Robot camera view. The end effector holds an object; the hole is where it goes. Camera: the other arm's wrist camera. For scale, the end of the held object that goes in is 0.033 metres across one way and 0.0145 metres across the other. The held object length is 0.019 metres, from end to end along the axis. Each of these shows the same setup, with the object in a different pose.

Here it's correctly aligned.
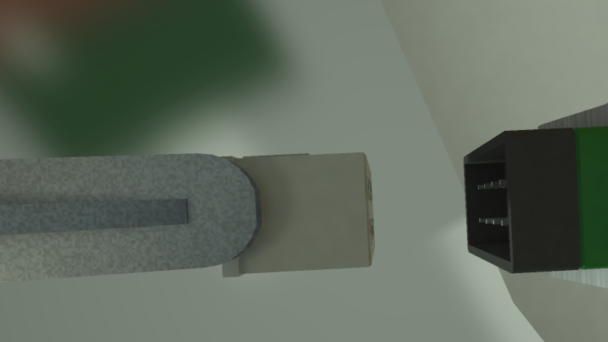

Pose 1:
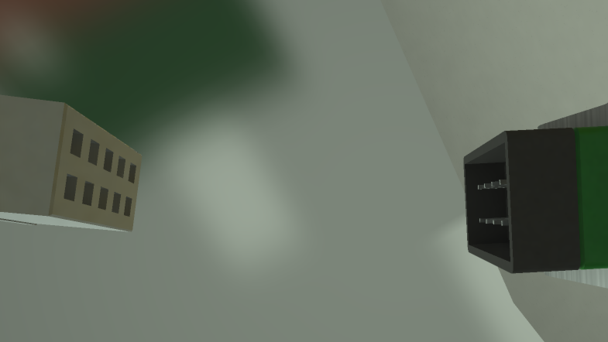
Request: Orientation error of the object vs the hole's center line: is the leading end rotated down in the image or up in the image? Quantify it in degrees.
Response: Down, 9°
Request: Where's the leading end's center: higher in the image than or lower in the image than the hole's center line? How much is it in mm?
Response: Higher, 7 mm
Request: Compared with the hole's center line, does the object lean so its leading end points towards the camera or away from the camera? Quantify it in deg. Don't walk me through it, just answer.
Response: Away, 7°
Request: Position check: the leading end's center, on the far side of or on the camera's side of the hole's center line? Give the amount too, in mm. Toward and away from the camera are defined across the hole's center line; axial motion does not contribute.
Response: Far side, 1 mm
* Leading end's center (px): (105, 179)
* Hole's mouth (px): (483, 203)
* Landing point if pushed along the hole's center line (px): (480, 160)

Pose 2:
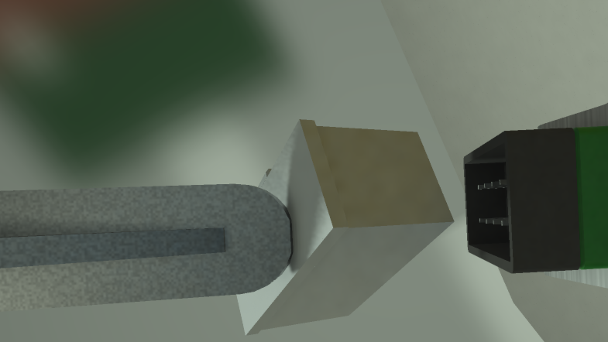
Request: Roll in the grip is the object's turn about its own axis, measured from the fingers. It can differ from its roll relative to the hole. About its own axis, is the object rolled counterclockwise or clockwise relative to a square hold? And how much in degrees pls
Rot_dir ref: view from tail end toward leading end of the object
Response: Counterclockwise, 30°
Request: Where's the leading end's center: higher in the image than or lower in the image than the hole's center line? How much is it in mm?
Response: Lower, 4 mm
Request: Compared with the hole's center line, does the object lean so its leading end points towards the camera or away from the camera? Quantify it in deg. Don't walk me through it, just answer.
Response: Away, 33°
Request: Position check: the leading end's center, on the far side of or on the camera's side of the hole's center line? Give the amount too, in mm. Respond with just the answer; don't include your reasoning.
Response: Far side, 1 mm
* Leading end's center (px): (381, 233)
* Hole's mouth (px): (483, 203)
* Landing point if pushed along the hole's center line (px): (483, 228)

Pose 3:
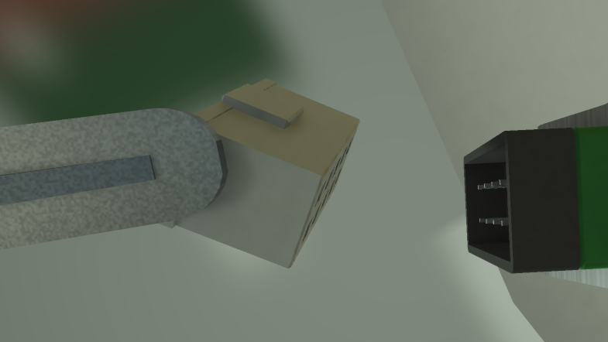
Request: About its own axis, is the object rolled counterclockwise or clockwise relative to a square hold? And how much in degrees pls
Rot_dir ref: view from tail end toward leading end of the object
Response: Clockwise, 14°
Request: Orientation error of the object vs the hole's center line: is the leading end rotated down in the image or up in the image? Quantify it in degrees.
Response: Down, 25°
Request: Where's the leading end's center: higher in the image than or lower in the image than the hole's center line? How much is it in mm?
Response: Higher, 4 mm
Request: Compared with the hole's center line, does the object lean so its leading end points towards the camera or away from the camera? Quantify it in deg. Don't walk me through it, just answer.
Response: Away, 2°
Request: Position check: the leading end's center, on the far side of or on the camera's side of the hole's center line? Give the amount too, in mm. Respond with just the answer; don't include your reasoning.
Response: Far side, 2 mm
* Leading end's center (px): (330, 184)
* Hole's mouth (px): (483, 203)
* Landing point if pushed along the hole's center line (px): (479, 176)

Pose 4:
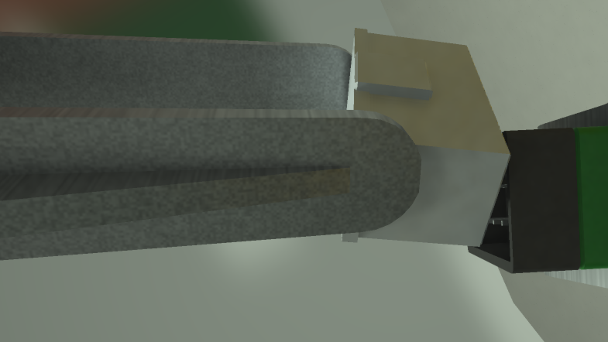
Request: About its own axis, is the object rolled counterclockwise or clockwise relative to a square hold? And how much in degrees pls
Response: Clockwise, 12°
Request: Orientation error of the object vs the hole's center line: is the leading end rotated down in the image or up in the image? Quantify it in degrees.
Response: Down, 8°
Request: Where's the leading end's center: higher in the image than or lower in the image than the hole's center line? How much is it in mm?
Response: Higher, 10 mm
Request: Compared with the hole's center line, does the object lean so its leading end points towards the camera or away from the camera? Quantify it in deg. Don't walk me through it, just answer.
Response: Away, 6°
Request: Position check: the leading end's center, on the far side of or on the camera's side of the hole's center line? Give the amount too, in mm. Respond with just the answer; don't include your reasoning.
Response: Camera's side, 4 mm
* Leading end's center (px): (474, 135)
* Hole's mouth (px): (483, 203)
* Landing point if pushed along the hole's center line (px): (485, 135)

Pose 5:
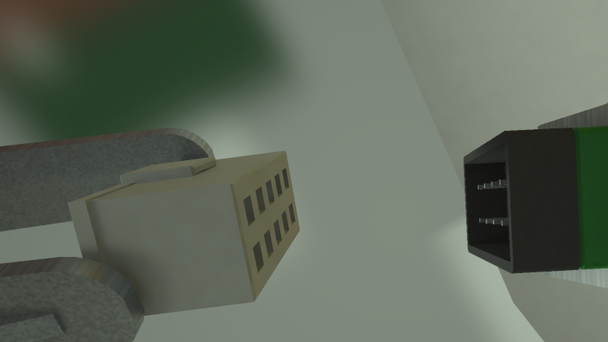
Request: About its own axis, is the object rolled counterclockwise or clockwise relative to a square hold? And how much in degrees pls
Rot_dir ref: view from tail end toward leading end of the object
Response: Counterclockwise, 18°
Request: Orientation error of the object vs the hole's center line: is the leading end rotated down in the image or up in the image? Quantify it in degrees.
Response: Up, 4°
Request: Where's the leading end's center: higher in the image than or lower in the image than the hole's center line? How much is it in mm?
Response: 0 mm
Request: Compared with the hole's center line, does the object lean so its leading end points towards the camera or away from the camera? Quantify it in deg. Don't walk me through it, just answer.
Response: Towards, 2°
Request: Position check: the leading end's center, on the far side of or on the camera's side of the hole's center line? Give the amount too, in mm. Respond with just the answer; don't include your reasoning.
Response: Camera's side, 6 mm
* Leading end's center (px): (274, 212)
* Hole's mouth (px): (483, 203)
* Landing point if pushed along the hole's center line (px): (490, 201)

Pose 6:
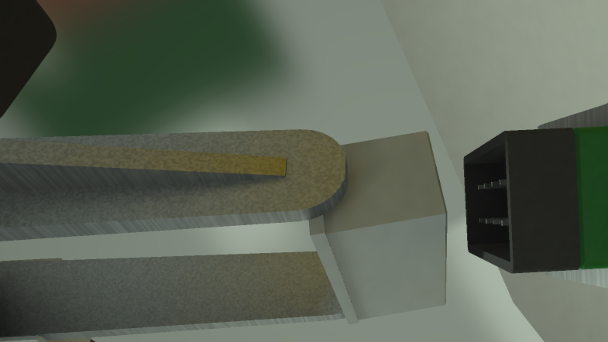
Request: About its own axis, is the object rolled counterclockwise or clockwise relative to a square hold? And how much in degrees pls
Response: 0°
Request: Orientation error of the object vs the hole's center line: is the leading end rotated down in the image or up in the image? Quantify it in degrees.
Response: Up, 7°
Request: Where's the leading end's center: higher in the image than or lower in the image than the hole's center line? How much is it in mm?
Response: Lower, 4 mm
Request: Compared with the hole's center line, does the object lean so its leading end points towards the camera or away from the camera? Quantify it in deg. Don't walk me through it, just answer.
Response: 0°
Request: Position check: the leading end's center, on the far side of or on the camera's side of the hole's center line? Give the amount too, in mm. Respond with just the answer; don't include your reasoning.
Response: Far side, 5 mm
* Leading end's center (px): (438, 227)
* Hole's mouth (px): (483, 203)
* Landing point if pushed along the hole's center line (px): (478, 225)

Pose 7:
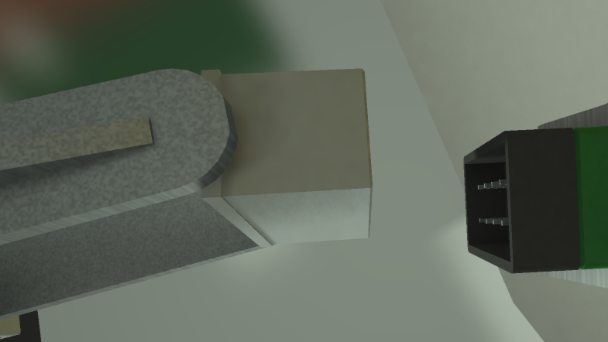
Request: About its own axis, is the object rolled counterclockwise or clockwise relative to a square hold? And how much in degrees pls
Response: 0°
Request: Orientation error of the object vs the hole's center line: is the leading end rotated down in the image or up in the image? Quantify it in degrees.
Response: 0°
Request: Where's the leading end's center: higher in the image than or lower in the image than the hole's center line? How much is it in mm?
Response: Higher, 6 mm
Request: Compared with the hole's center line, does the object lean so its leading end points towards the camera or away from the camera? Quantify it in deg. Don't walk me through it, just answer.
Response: Away, 3°
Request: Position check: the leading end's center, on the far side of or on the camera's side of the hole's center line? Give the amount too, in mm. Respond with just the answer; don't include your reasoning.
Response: Camera's side, 6 mm
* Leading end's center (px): (367, 168)
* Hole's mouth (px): (483, 203)
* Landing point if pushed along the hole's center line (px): (489, 162)
